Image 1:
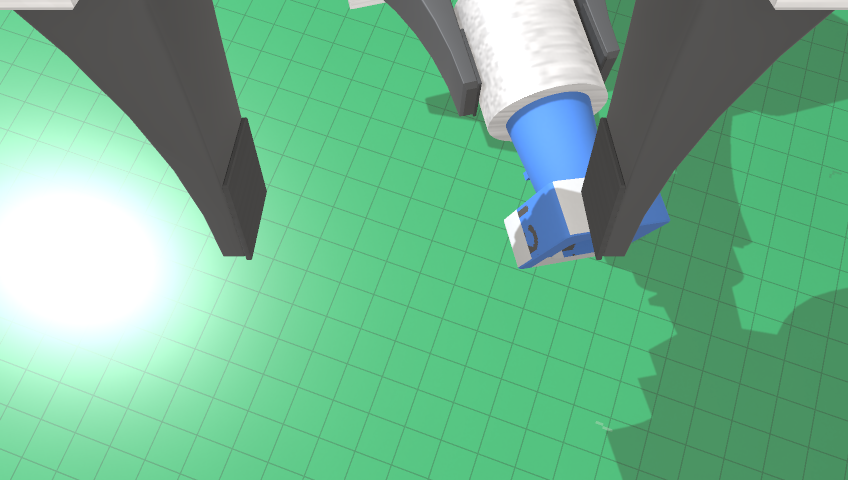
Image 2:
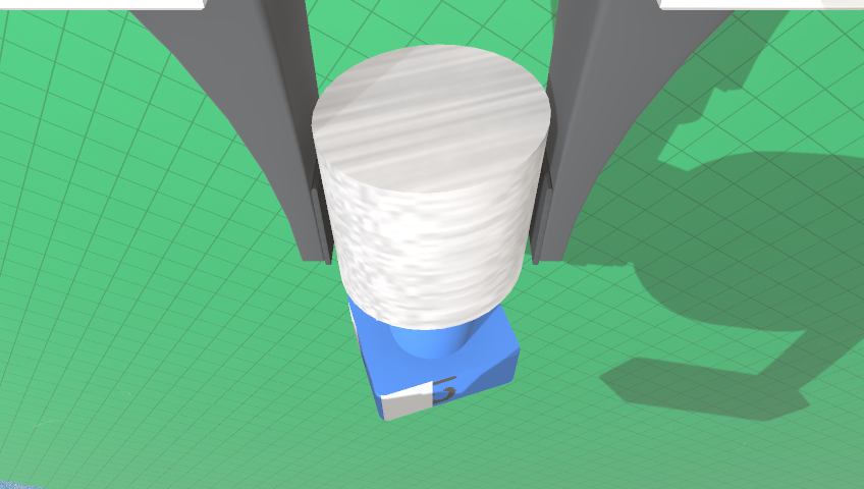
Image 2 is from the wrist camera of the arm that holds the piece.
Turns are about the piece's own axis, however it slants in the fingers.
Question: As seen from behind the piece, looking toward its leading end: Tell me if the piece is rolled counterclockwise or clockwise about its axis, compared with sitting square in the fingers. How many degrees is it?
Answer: 18 deg counterclockwise

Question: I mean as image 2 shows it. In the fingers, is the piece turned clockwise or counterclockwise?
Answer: counterclockwise

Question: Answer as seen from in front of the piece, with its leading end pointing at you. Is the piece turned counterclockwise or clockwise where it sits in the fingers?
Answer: clockwise
